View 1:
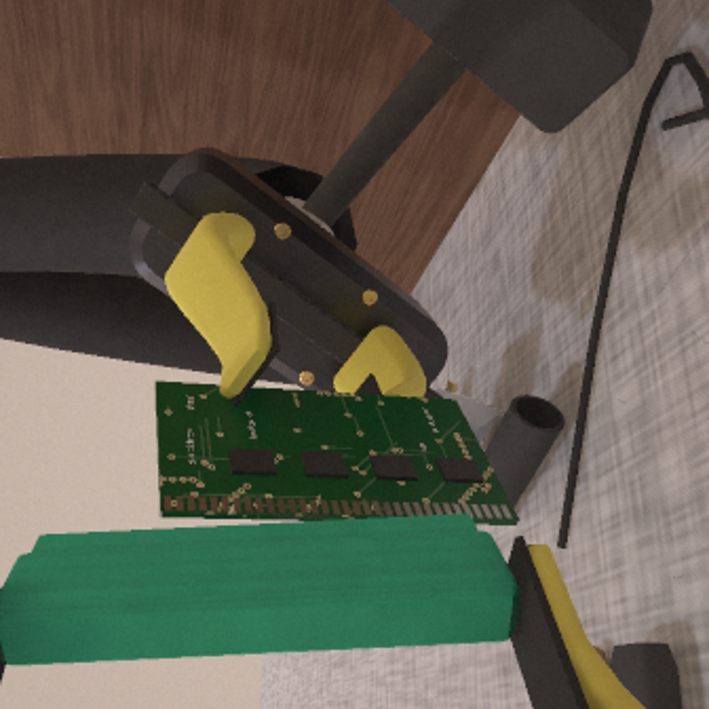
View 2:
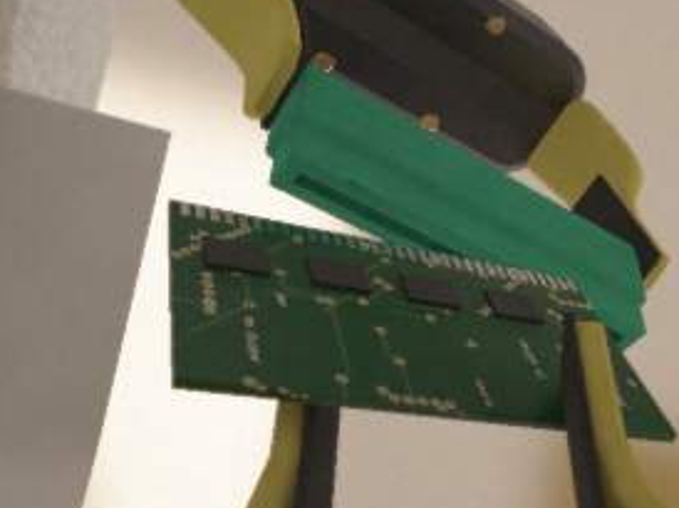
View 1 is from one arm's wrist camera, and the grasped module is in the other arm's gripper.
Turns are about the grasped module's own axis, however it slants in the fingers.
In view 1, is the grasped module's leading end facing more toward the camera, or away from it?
toward
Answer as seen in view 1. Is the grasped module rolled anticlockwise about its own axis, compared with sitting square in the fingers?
yes
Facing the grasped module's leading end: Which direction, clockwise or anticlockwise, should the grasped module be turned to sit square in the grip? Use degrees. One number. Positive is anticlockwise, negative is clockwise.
-26.1
